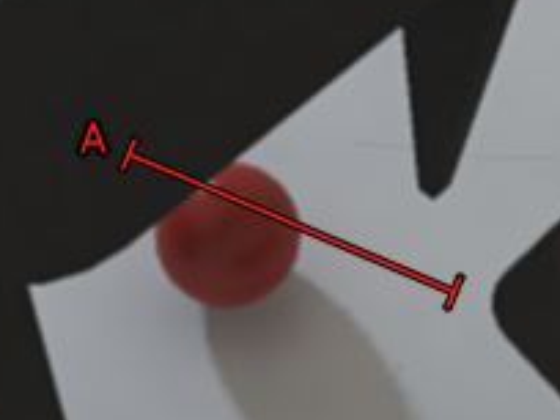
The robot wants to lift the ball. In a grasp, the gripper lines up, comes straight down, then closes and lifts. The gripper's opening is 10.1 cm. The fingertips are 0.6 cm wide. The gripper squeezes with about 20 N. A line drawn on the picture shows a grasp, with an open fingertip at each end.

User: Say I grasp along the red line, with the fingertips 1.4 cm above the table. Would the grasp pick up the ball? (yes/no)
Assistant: no
